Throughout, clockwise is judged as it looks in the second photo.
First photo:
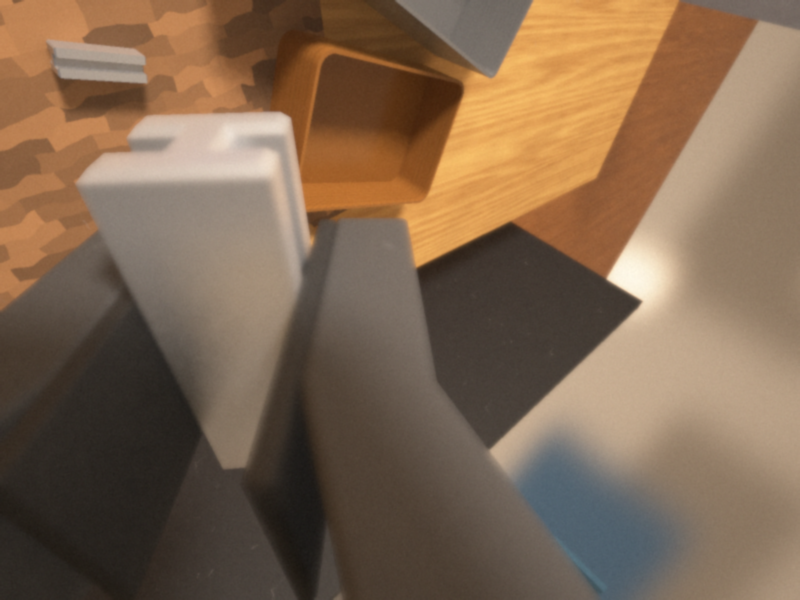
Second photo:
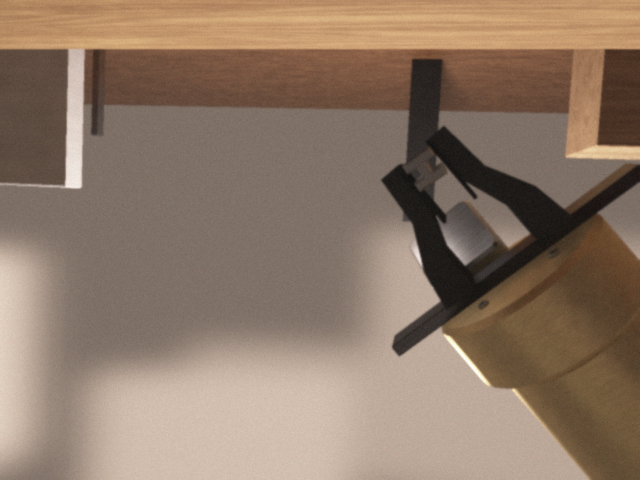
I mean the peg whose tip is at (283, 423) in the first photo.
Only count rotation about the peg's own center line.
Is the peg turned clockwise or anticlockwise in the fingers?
clockwise
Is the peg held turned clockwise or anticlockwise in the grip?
clockwise
